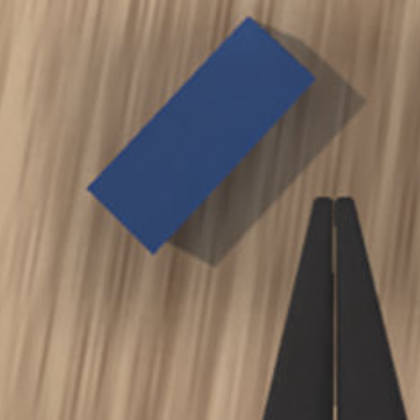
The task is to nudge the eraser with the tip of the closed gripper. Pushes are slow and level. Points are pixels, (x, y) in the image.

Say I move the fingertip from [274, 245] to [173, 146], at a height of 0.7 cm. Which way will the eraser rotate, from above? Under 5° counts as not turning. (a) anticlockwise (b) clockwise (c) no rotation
b
